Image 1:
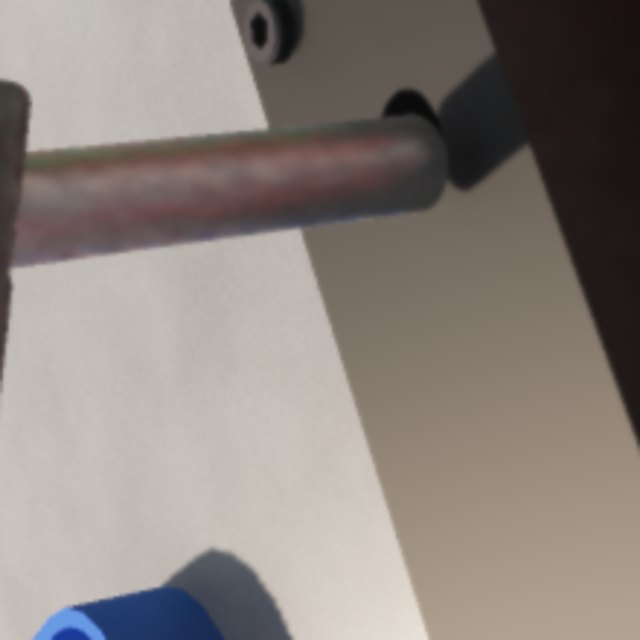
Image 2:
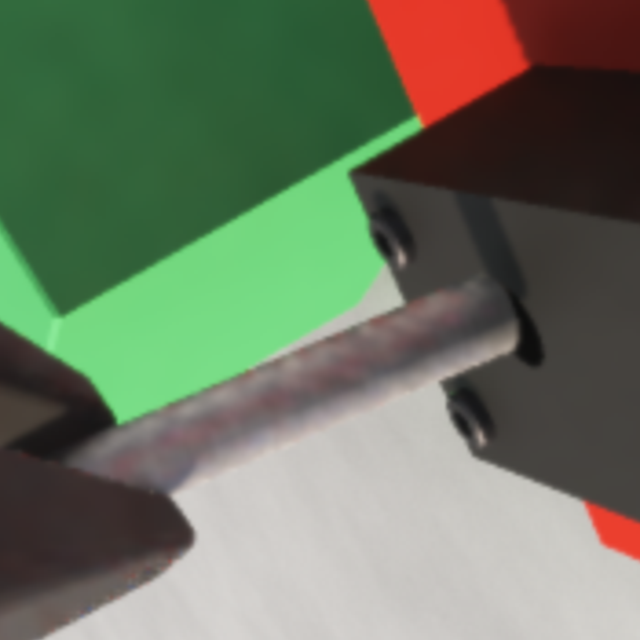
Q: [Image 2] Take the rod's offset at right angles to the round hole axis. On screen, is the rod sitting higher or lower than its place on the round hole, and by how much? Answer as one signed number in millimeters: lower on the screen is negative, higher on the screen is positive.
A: +1.6 mm

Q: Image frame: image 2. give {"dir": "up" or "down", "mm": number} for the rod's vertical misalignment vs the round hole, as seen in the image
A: {"dir": "up", "mm": 1.6}

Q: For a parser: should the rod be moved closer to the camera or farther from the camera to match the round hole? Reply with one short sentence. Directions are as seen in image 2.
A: It should be moved farther from the camera.

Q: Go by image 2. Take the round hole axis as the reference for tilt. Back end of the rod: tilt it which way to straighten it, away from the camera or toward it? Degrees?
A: Away from the camera, 6.7°

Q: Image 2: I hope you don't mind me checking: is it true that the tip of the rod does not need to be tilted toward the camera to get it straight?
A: No

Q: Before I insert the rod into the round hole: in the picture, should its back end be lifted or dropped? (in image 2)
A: Dropped

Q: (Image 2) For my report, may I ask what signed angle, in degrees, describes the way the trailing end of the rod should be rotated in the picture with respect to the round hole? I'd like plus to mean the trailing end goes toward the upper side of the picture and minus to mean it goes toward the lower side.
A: -6.8°
